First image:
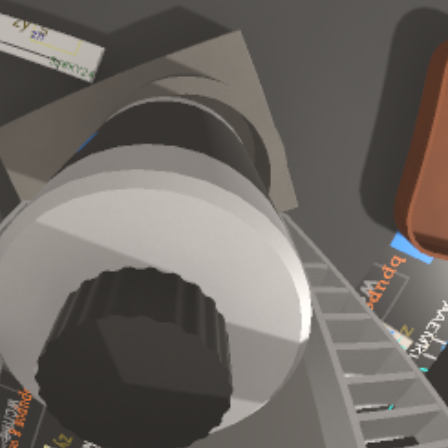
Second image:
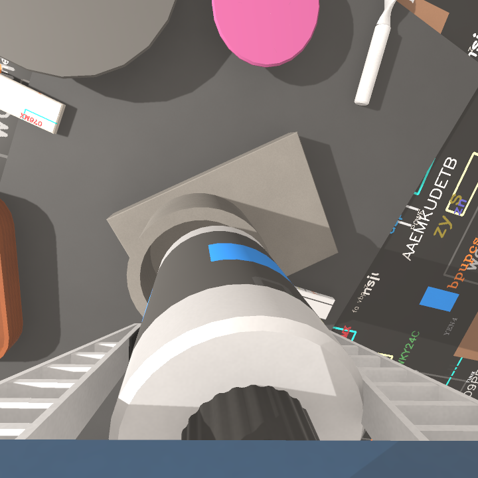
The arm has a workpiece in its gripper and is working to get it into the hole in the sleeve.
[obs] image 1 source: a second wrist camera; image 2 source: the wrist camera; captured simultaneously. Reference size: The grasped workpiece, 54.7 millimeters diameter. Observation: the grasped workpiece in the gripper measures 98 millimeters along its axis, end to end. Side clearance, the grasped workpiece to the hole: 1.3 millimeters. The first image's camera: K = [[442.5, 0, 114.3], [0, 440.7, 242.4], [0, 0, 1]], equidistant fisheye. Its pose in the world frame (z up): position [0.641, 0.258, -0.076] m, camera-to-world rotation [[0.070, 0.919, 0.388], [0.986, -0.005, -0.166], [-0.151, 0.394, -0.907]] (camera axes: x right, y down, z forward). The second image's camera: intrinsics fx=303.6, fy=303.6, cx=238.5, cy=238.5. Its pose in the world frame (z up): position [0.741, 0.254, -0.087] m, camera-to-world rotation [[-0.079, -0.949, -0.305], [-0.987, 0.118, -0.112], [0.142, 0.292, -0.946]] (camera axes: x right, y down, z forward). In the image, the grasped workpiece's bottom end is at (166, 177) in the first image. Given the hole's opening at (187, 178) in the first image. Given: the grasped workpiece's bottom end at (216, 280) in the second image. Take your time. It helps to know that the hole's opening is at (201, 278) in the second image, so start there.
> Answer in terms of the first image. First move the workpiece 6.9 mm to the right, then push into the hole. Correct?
Not yet. Tilt the workpiece's rear end 3 degrees toward the top of the picture, pivoting on its leading end. Then make that move, and slide it straight in.
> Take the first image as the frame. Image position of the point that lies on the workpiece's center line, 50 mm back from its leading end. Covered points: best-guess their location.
(157, 242)
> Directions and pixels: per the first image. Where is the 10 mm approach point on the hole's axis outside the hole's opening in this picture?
(187, 187)
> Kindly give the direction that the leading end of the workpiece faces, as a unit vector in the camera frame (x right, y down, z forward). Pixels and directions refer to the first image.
[0.15, -0.43, 0.89]
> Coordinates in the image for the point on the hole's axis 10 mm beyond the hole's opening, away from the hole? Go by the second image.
(202, 287)
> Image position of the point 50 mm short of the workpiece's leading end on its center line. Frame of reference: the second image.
(228, 340)
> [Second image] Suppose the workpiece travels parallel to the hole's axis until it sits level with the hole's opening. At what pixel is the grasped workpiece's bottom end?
(216, 278)
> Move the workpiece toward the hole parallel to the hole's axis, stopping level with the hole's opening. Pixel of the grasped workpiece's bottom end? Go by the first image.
(167, 175)
